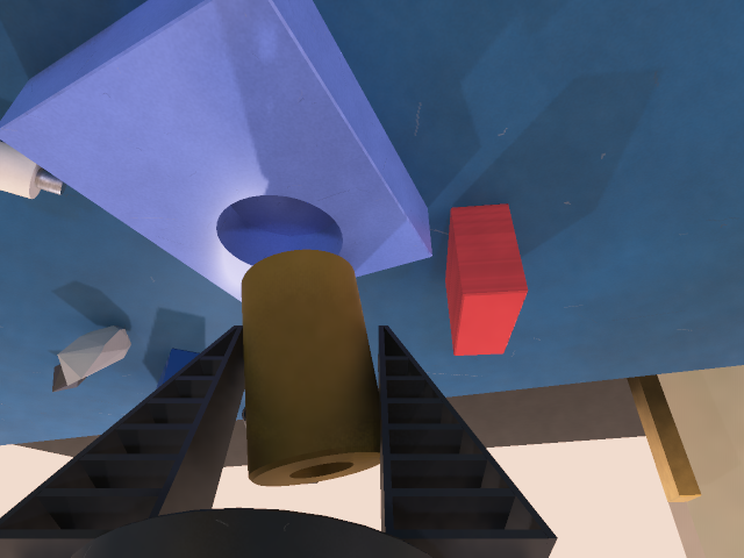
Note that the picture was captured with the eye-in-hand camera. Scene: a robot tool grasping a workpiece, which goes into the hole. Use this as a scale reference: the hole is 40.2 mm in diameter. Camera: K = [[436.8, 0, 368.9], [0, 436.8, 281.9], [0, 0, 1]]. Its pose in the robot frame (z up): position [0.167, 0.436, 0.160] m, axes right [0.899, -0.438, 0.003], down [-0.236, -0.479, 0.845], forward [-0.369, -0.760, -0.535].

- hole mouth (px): (280, 238)
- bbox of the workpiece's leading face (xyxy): [241, 249, 354, 311]
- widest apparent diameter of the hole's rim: 127 px
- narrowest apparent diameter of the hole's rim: 76 px
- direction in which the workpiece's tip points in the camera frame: [-0.18, -0.83, 0.52]
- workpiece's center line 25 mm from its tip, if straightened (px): (293, 351)
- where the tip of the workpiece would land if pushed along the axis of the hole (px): (301, 265)
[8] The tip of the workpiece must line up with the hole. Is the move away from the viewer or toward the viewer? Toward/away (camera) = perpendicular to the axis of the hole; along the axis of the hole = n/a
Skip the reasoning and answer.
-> toward
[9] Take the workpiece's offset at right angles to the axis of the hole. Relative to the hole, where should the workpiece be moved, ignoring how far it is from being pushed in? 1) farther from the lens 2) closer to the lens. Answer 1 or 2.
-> 2
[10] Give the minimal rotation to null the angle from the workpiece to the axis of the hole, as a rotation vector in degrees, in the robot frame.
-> [-5, -9, 0]
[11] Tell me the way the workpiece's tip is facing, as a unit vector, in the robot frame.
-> [-0.16, 0.09, -0.98]
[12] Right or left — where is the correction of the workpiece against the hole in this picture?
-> Left
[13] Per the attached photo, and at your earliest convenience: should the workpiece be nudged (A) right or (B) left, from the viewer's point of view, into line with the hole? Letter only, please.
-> B
